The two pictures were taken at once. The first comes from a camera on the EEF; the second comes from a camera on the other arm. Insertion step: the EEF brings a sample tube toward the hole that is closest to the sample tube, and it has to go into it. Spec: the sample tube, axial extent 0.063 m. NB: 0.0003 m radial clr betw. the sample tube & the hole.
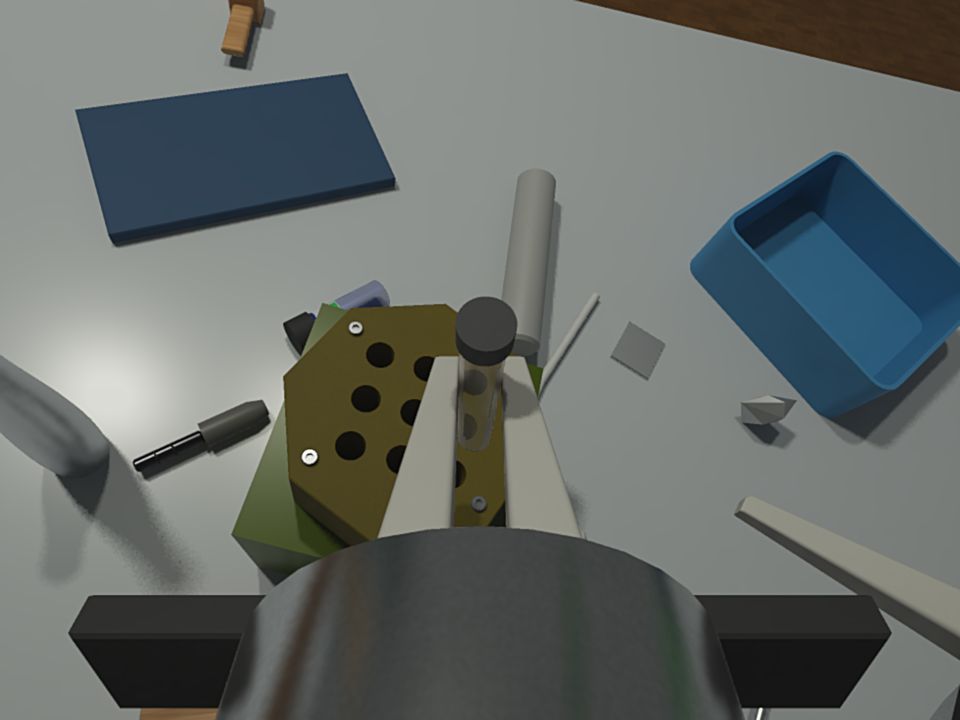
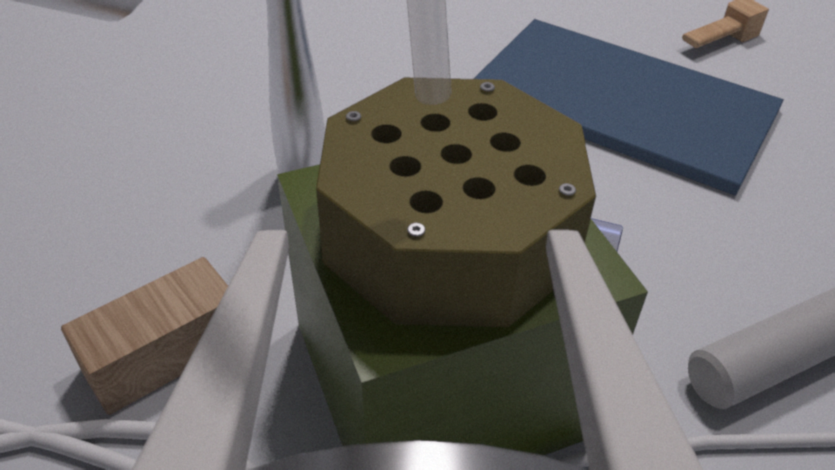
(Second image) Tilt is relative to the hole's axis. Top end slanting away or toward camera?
away
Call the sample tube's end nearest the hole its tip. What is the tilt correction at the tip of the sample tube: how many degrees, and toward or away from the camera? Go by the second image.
8° away from the camera
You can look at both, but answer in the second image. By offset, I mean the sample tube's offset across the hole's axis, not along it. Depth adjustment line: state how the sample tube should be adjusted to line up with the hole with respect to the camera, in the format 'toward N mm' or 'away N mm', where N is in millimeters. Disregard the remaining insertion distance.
toward 0.6 mm
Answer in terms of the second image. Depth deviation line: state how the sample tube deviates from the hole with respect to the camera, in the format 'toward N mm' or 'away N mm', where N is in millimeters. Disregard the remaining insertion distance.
away 0.6 mm
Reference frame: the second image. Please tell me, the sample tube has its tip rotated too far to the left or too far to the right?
Too far to the right.
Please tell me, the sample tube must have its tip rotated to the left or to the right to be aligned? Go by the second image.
To the left.
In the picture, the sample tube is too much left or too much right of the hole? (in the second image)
Too much right
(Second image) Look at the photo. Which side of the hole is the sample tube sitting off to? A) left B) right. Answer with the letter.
B
